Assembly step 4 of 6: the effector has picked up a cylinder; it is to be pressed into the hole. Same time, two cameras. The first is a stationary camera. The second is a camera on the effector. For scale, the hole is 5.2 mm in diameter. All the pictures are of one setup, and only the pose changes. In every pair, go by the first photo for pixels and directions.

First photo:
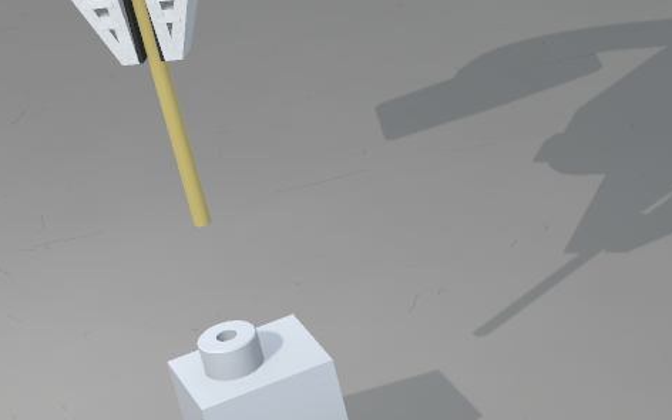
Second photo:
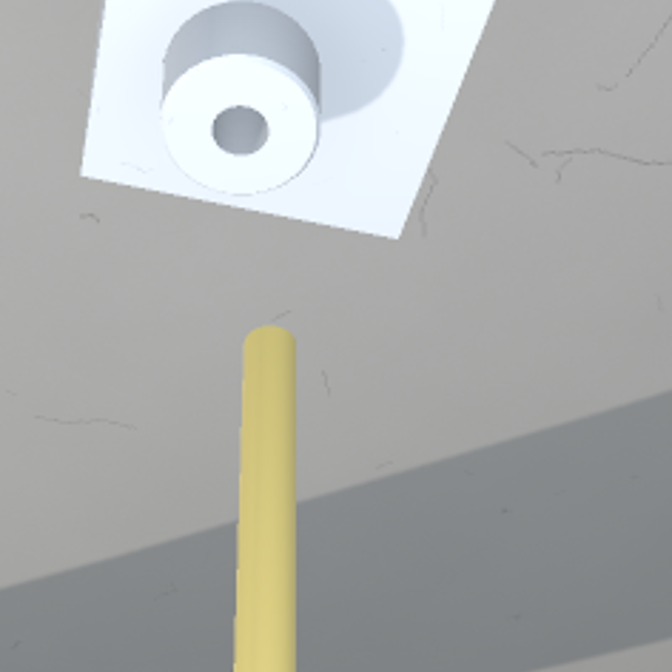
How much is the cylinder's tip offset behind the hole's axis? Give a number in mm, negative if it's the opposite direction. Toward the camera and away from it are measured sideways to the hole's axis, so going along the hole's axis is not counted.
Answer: 3.2
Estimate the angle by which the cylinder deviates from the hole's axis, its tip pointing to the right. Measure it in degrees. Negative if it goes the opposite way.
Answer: 0
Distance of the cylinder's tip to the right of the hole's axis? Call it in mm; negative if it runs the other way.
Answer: 1.7
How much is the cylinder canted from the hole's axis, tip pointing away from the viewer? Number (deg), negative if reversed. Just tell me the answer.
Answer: 0
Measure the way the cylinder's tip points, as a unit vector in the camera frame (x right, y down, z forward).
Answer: [0.25, 0.90, 0.35]

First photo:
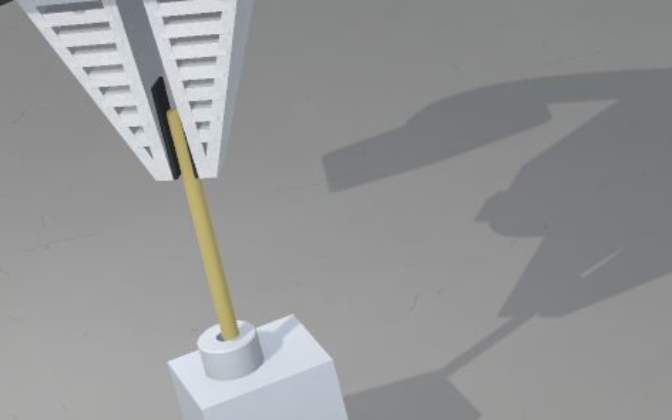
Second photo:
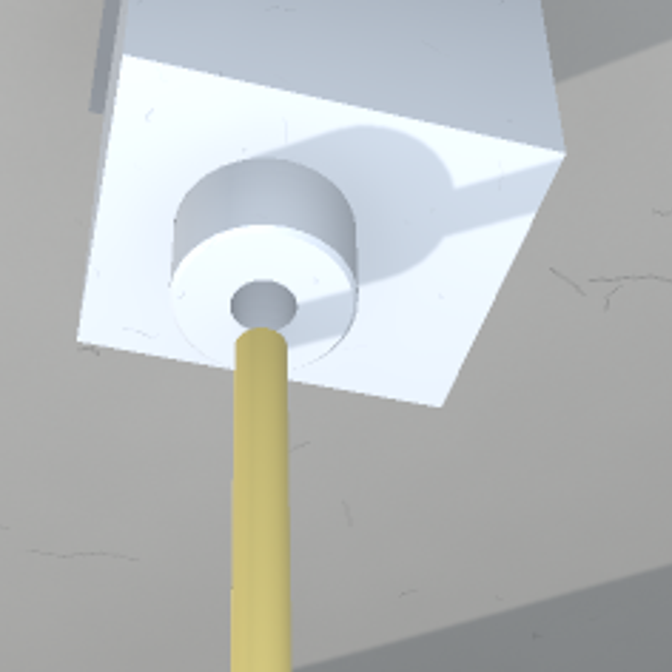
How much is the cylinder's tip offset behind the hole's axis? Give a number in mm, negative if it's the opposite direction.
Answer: -2.7
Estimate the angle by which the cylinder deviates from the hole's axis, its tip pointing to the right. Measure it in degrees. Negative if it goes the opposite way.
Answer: -1
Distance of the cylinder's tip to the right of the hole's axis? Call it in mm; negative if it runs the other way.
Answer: 1.1
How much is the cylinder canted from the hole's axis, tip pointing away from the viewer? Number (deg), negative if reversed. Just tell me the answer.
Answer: 0
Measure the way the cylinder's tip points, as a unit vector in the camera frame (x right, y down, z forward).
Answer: [0.23, 0.90, 0.36]

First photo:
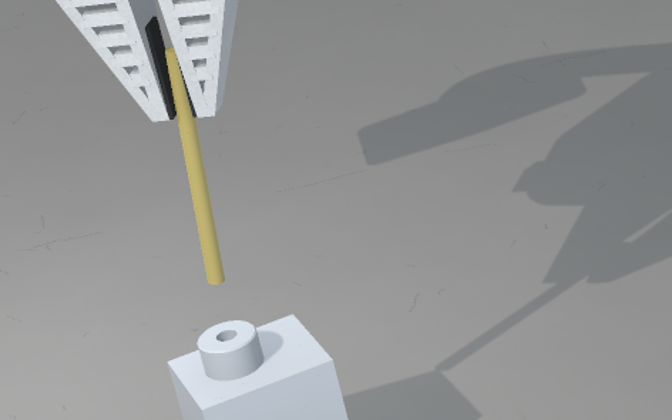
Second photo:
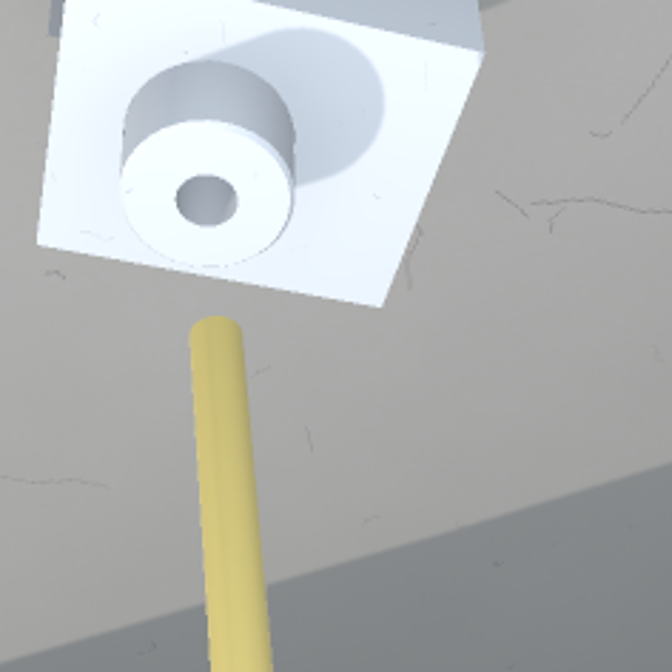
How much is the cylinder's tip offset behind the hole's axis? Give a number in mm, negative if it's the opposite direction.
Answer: -0.1
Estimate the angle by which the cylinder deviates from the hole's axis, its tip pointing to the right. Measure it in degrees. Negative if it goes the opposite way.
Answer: -4
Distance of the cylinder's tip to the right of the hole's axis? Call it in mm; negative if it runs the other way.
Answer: 1.2
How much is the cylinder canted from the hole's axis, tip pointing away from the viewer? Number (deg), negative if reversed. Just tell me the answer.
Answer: -1
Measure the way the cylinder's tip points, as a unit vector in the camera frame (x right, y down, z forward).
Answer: [0.18, 0.92, 0.35]
